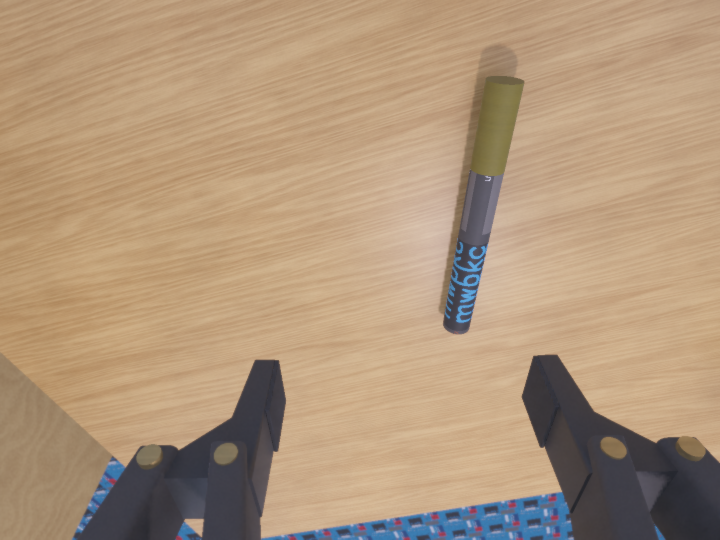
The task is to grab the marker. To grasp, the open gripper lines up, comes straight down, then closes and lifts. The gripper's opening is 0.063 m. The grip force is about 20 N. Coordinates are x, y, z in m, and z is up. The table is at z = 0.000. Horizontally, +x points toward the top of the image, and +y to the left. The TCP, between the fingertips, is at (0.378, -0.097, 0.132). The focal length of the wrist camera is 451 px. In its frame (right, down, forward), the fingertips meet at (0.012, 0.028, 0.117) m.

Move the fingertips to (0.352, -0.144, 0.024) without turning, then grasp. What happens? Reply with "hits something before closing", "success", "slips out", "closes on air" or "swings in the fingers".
closes on air
